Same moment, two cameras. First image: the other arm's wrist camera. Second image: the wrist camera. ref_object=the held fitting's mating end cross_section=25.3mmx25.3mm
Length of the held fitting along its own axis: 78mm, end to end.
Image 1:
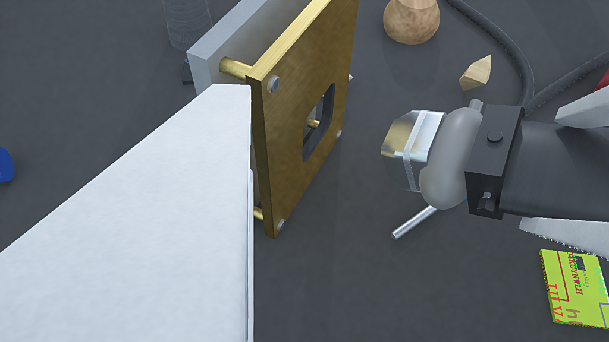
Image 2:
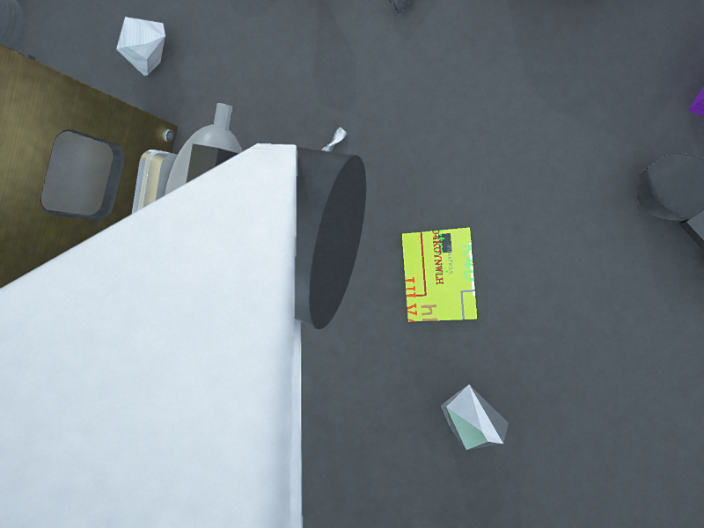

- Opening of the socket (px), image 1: [318, 123]
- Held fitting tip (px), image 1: [391, 147]
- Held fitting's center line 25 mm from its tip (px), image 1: [453, 156]
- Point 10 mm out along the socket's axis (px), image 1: [340, 132]
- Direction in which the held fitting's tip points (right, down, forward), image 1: [-0.84, -0.15, 0.52]
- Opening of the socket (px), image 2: [86, 178]
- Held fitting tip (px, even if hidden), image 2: [162, 191]
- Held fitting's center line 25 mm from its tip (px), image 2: [205, 204]
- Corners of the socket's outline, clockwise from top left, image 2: [59, 127], [125, 149], [108, 219], [39, 211]
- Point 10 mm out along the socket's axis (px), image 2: [107, 184]
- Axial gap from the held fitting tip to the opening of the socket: 32.1 mm
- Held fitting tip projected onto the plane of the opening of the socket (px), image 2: [89, 169]
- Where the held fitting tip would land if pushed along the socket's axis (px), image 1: [322, 119]
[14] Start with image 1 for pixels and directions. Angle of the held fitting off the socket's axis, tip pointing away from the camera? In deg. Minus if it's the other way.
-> +15
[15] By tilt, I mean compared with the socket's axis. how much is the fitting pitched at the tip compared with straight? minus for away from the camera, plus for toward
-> -15°
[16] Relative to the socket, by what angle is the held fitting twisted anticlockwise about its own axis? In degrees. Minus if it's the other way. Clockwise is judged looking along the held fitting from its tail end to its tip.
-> +5
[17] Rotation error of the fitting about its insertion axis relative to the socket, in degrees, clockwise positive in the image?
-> -5
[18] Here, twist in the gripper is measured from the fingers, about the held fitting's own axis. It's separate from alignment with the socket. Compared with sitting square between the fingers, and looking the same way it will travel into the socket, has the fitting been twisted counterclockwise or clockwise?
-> clockwise
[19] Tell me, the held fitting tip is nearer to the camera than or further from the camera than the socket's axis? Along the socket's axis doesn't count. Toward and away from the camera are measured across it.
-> Further
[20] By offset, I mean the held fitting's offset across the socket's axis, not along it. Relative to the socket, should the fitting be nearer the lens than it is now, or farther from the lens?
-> Nearer
